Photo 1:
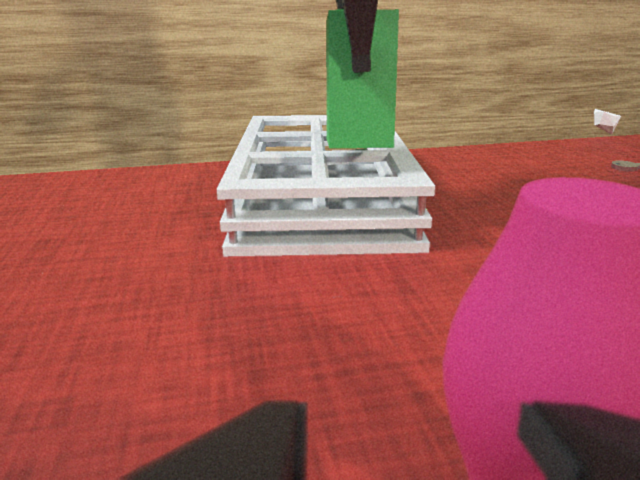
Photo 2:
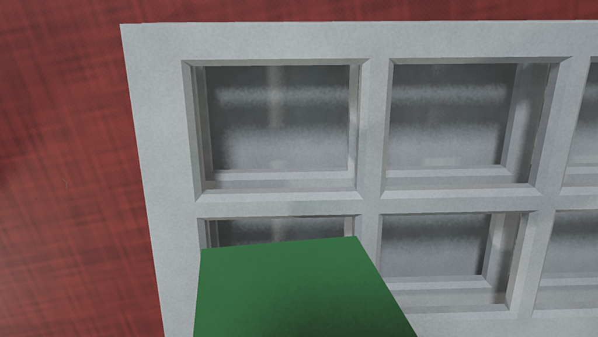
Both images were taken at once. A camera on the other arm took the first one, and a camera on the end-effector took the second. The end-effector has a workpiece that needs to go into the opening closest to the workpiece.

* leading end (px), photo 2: (281, 293)
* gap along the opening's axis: 12.7 mm
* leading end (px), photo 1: (358, 143)
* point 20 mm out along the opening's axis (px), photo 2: (281, 312)
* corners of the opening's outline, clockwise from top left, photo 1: (326, 153), (386, 152), (399, 175), (329, 176)

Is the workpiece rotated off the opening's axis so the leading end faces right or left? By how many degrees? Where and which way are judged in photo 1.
right, 0.7°

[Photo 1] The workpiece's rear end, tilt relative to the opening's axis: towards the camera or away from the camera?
away

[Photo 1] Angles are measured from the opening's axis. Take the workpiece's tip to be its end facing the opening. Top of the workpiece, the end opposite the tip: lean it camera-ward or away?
Camera-ward
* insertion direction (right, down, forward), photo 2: [-0.04, -0.34, 0.94]
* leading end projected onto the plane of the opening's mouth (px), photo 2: (281, 269)
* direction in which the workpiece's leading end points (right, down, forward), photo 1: [0.01, 0.95, 0.30]
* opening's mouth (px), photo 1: (360, 163)
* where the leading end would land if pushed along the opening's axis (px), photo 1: (357, 163)
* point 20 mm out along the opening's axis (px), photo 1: (361, 131)
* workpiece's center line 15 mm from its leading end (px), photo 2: (288, 326)
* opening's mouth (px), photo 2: (281, 273)
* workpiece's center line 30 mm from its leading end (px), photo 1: (358, 91)
